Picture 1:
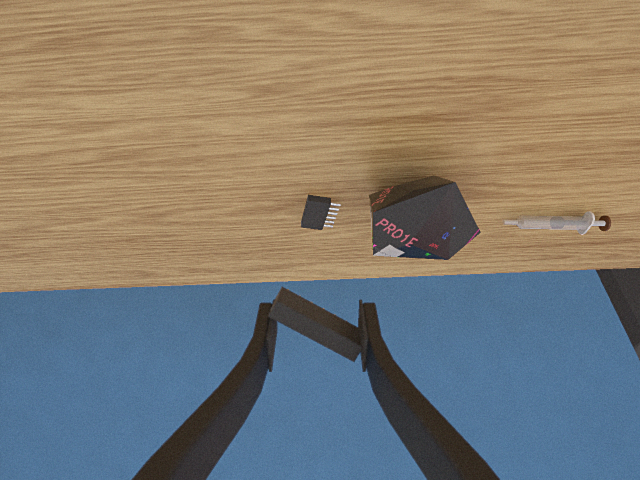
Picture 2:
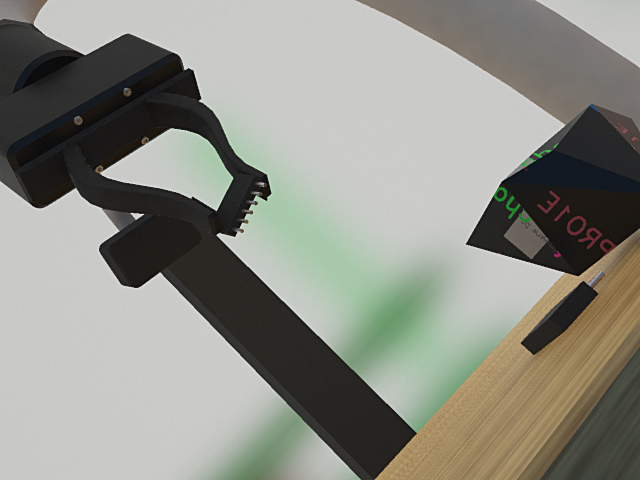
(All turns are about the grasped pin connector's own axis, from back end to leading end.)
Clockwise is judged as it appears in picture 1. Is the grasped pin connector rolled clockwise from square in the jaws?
yes
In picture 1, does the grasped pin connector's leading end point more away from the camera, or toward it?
away
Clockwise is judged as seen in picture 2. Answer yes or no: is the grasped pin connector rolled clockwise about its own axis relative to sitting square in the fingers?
no
